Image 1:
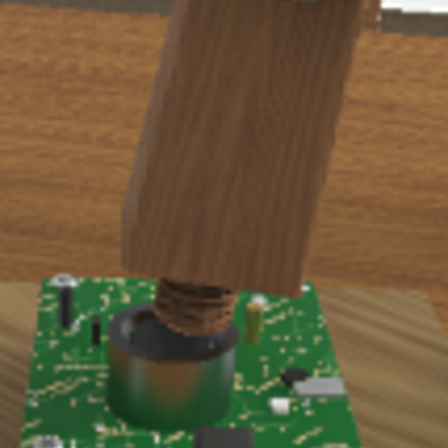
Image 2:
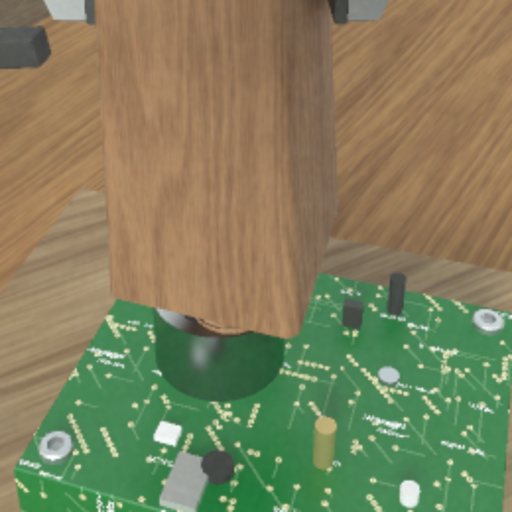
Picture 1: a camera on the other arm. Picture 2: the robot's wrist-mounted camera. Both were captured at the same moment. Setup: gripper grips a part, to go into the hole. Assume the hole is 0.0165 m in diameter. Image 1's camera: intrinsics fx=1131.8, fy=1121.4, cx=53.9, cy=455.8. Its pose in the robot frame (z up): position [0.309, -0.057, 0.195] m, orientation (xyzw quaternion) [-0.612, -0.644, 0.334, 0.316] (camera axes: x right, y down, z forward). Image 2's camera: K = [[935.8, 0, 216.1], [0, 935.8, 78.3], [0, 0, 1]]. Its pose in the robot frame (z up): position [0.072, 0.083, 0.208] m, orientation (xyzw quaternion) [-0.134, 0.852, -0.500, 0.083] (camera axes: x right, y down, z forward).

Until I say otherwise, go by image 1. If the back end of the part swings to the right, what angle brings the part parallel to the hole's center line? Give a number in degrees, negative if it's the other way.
-8
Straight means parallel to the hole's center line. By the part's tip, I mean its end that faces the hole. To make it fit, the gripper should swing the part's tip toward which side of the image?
Right
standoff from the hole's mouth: 1.2 mm
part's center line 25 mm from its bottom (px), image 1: [219, 198]
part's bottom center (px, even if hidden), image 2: [231, 301]
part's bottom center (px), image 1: [190, 317]
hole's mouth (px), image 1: [172, 330]
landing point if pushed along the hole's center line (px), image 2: [231, 306]
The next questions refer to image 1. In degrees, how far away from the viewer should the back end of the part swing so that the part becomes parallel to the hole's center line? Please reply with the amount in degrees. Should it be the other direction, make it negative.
-1
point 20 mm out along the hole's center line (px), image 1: [178, 235]
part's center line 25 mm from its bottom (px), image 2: [227, 203]
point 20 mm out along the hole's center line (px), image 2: [218, 203]
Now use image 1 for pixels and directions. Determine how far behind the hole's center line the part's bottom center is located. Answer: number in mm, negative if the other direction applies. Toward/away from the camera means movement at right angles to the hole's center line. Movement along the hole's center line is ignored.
3.8
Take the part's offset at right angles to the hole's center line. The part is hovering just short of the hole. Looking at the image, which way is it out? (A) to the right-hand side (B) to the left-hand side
A
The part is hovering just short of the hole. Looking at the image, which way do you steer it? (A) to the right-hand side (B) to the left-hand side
B
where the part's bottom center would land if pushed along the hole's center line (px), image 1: [190, 322]
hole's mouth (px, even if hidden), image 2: [219, 289]
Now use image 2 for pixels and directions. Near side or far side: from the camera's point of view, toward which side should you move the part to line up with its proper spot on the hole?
Far side
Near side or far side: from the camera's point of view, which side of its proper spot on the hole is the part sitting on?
Near side
